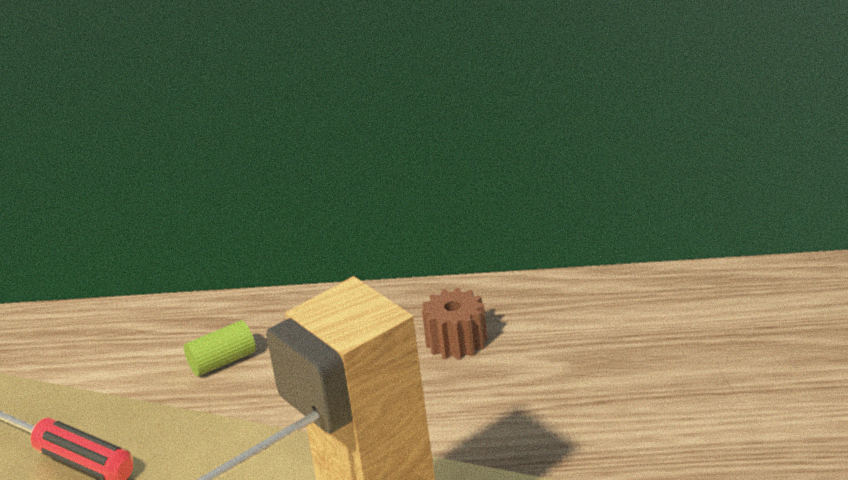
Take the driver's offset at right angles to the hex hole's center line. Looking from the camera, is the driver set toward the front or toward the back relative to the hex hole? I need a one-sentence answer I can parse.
It is set toward the front.
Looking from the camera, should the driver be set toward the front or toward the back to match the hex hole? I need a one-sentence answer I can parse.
It should be set toward the back.
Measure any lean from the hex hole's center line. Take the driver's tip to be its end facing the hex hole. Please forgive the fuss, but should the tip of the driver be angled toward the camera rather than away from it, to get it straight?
Yes
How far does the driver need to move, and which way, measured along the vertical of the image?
1.8 mm toward the top
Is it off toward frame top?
No
